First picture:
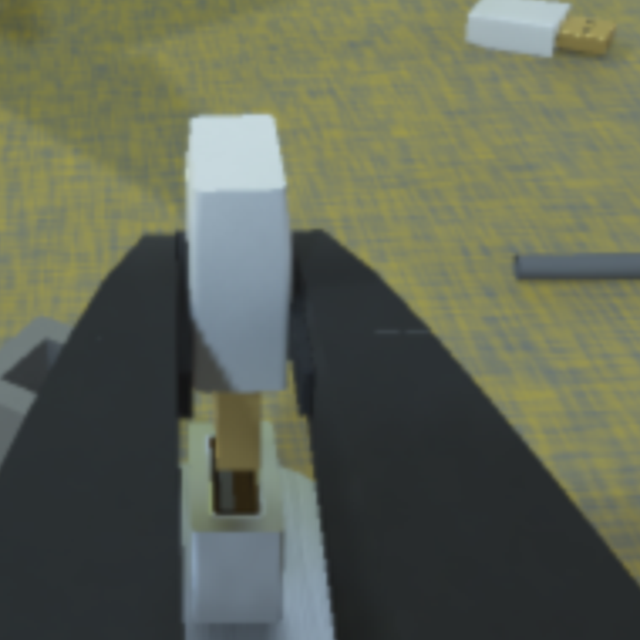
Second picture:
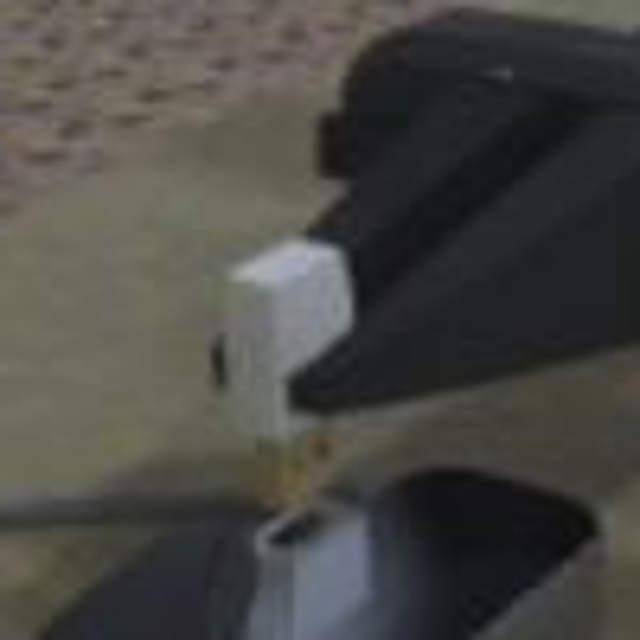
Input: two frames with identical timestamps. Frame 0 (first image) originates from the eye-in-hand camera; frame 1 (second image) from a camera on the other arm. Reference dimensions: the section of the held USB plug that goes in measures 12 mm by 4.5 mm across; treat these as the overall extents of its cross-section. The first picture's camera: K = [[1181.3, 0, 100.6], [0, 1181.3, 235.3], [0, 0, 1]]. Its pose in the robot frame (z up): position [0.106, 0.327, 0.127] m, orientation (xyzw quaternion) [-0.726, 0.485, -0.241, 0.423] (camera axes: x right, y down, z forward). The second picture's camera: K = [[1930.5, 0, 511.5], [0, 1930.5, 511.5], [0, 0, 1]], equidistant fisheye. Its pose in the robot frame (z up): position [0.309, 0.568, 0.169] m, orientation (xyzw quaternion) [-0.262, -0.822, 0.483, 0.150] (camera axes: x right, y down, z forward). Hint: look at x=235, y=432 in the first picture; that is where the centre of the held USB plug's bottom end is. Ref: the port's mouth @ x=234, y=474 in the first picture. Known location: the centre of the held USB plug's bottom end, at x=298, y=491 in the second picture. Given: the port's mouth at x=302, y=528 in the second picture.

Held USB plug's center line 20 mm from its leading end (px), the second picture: x=290, y=360
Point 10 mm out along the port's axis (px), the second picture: x=298, y=465
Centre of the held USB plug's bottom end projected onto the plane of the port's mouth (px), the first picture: x=235, y=473
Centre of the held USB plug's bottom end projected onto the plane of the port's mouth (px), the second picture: x=301, y=528
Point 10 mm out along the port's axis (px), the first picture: x=234, y=403

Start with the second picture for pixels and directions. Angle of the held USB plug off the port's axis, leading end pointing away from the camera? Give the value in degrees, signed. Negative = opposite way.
0
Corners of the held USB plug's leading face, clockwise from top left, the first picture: x=212, y=397, x=253, y=396, x=260, y=471, x=217, y=472
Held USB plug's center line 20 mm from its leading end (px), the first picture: x=235, y=278
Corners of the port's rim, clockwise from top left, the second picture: x=260, y=542, x=315, y=505, x=344, y=514, x=288, y=552
